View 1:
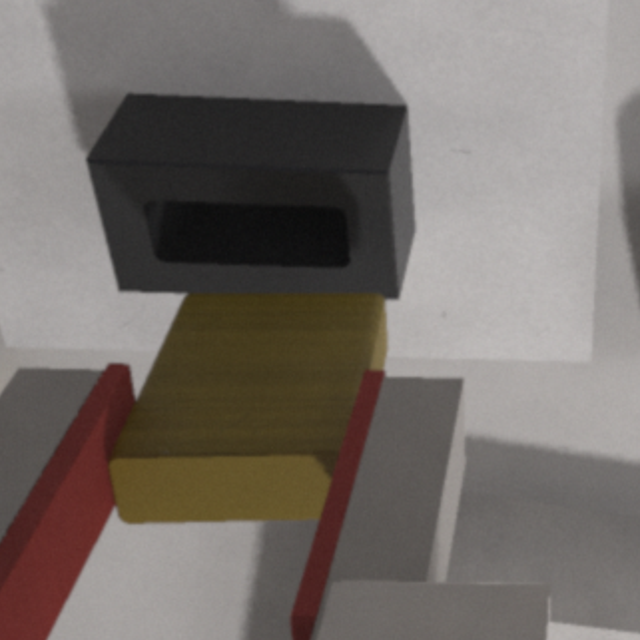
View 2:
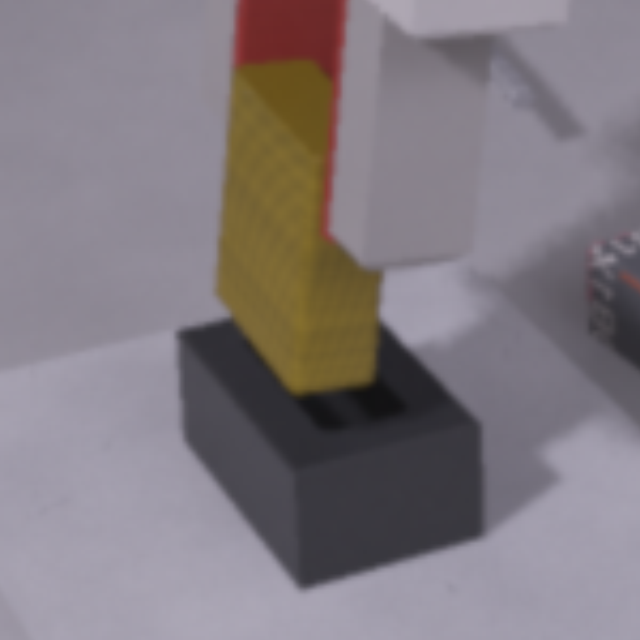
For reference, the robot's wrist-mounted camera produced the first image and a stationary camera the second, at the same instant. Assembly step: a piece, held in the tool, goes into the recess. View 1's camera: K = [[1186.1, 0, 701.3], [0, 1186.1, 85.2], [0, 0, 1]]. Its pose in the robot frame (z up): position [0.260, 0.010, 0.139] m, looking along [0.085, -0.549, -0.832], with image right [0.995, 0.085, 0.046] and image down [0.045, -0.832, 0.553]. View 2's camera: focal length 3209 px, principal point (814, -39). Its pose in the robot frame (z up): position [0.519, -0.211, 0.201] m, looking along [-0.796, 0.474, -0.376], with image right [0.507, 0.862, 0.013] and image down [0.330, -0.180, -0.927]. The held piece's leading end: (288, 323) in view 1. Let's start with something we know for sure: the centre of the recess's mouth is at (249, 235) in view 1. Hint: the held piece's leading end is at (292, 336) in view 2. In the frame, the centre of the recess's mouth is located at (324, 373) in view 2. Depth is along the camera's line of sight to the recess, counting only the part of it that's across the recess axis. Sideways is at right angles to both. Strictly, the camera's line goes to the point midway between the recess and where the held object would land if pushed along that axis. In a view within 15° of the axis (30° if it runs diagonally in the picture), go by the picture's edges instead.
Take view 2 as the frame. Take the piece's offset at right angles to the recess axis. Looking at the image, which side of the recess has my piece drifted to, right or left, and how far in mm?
Left, 3.3 mm
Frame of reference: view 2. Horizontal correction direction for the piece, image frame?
right
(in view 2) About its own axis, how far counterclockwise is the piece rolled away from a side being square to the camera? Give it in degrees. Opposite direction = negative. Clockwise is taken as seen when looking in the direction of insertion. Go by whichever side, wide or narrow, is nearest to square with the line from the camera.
24.3
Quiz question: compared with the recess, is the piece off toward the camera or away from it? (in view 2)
Toward it
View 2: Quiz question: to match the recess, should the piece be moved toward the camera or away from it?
Away from it
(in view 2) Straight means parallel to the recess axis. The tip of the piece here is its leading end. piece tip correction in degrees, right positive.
7.2
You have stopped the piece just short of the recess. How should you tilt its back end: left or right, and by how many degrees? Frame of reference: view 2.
Left, 7.2°
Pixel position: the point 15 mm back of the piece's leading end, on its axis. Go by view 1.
(260, 406)
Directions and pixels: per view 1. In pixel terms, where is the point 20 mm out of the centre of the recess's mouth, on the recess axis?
(201, 349)
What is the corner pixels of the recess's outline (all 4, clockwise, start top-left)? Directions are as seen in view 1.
(141, 199), (345, 206), (351, 268), (155, 262)
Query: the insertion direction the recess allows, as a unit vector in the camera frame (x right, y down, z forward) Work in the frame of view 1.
[-0.05, -0.55, 0.83]
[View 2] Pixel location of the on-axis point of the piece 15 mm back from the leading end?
(303, 213)
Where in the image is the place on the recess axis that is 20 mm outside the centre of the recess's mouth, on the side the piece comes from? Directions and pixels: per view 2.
(316, 214)
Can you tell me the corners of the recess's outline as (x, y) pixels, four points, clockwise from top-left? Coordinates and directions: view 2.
(240, 337), (325, 316), (412, 411), (323, 435)
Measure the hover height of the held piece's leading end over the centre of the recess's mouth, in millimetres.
9.5 mm
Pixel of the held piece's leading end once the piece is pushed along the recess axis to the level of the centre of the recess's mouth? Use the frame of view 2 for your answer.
(296, 412)
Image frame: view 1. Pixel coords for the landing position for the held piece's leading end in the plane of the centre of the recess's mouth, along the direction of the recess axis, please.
(305, 271)
